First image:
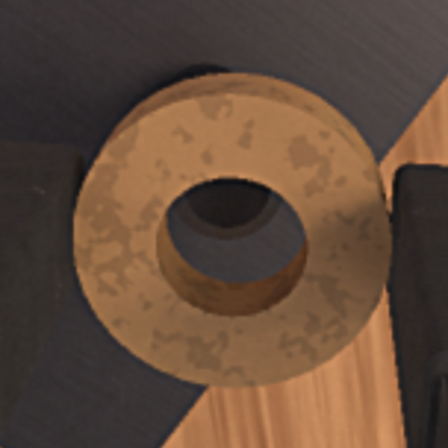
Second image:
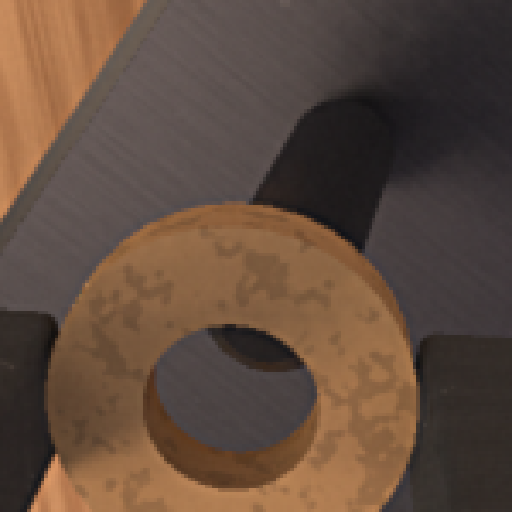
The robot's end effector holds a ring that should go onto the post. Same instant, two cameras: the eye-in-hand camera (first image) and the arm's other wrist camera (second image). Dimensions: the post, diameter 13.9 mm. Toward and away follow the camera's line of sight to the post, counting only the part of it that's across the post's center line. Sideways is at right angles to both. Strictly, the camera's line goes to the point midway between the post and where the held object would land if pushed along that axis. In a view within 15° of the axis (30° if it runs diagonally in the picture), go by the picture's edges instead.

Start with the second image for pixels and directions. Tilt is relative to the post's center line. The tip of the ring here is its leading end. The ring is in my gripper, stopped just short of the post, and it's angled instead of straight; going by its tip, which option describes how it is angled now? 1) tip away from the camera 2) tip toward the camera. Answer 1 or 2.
1
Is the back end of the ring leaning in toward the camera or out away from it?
toward
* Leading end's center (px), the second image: (237, 375)
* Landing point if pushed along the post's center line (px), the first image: (228, 188)
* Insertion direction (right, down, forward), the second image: [0.18, -0.48, 0.86]
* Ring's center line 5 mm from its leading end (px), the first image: (233, 236)
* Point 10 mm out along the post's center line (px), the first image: (234, 208)
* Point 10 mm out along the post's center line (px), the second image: (245, 360)
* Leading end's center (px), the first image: (237, 218)
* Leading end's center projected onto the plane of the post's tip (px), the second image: (265, 315)
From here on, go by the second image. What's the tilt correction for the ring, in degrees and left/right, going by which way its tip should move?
5° right
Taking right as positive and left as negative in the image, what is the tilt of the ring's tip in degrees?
-5°
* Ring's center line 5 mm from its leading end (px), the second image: (234, 395)
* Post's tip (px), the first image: (228, 186)
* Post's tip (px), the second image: (265, 317)
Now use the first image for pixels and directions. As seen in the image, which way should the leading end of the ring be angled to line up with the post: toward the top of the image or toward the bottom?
bottom
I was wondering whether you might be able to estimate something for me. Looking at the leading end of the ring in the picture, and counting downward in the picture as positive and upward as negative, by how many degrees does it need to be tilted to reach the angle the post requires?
+6°
